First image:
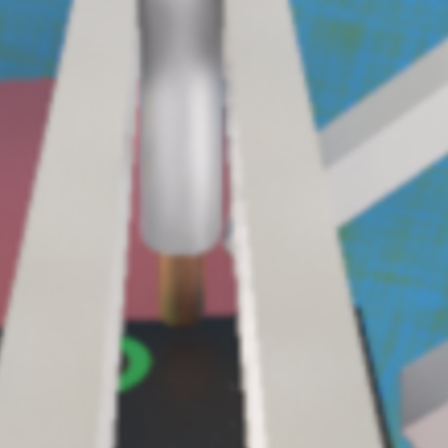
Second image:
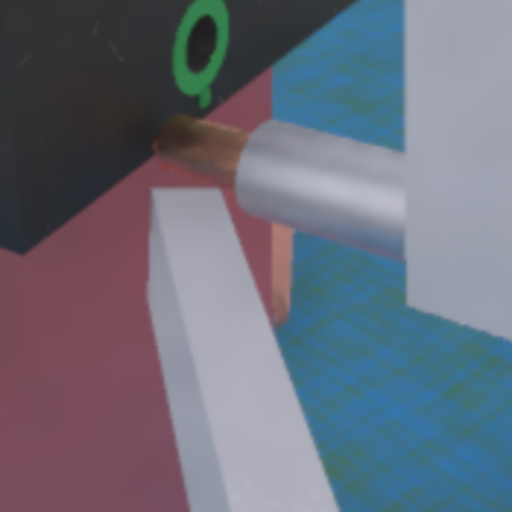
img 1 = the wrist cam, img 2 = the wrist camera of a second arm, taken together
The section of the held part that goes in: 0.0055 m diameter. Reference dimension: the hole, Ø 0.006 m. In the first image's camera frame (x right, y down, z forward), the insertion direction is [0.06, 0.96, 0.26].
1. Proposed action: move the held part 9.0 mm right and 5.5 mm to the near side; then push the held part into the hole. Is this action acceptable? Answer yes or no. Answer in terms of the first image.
No. That move goes the wrong way. Tilt the held part's back end 3.4° left and 3.1° to the far side, pivoting on its tip. Move the held part 9.0 mm left and 5.5 mm to the near side. Then push it straight in.

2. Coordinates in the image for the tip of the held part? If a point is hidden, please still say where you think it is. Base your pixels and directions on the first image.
(180, 316)

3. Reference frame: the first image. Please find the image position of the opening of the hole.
(103, 364)

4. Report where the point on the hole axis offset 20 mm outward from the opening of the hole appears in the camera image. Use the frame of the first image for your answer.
(88, 200)

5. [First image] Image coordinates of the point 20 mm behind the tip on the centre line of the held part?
(180, 160)

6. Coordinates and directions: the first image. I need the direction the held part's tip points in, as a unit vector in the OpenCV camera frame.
[0.00, 0.95, 0.30]

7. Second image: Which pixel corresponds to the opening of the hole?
(201, 44)

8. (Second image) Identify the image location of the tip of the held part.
(166, 140)

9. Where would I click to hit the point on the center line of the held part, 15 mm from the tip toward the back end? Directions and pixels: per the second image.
(302, 178)

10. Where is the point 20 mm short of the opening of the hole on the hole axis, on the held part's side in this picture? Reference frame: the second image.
(391, 90)

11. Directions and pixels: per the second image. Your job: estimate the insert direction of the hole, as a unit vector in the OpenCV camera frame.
[-0.78, -0.23, 0.58]

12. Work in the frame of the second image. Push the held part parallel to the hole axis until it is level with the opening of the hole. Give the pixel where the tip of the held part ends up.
(154, 136)

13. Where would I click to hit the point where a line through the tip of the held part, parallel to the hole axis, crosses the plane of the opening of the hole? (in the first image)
(181, 326)

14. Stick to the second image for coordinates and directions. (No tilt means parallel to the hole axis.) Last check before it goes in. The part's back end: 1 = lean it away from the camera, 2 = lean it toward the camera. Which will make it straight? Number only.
1

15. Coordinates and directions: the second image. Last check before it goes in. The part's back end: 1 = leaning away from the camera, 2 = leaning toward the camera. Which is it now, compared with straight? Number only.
2

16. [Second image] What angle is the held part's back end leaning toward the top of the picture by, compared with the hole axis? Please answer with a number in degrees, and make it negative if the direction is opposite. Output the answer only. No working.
0.5

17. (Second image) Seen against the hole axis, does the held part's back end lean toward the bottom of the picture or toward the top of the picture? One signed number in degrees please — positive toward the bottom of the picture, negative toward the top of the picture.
-0.5
